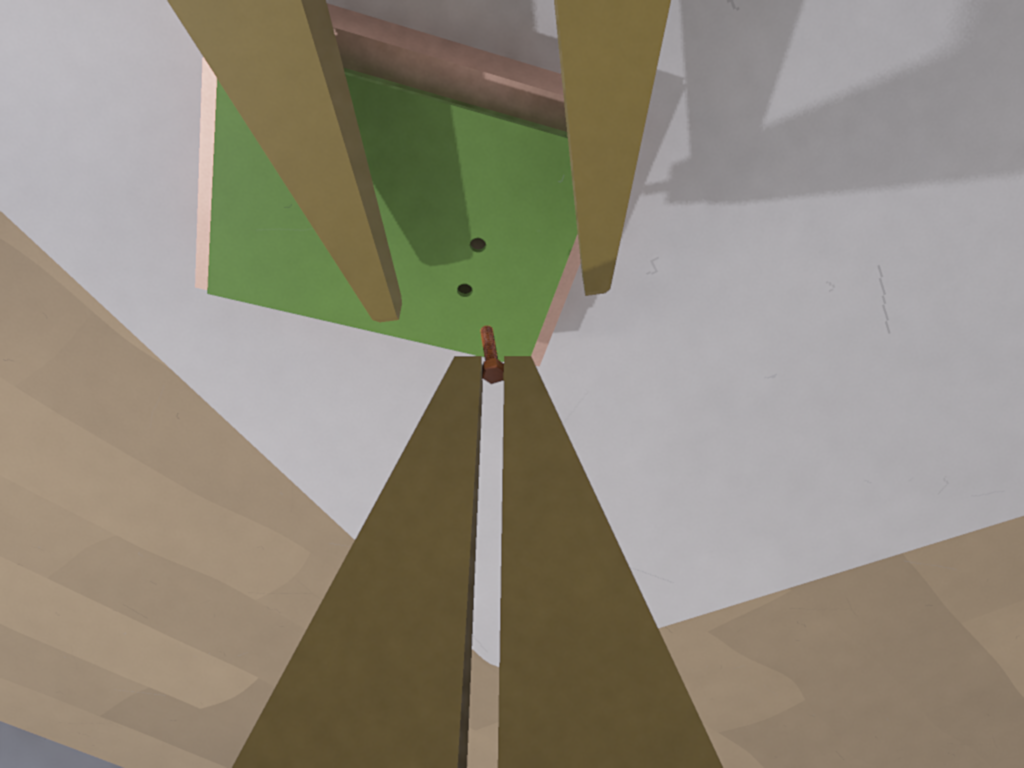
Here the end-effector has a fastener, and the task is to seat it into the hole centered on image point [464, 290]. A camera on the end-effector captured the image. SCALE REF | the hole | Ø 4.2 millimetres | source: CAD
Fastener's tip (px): [486, 330]
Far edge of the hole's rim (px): [464, 297]
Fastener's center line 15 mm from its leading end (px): [493, 370]
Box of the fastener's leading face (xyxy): [480, 324, 493, 335]
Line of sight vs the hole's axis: 32°
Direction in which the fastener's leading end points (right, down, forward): [-0.12, -0.62, 0.77]

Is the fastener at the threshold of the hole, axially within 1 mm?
No
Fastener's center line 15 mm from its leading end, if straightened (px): [484, 370]
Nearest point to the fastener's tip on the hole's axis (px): [459, 350]
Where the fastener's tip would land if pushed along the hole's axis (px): [489, 271]

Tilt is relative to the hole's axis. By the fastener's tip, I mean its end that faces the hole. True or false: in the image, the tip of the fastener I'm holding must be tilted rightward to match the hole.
True

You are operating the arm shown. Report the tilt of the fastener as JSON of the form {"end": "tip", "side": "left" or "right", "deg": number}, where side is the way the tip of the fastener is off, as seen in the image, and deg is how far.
{"end": "tip", "side": "left", "deg": 7}

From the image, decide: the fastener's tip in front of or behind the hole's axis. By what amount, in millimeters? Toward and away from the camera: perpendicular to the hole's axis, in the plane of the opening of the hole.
In front, 6.4 mm

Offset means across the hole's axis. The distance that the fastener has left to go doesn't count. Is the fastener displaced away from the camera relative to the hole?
No

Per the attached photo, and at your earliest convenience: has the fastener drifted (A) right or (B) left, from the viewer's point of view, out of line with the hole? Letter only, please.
A

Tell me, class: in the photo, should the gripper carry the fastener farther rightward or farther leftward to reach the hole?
It should carry it farther leftward.
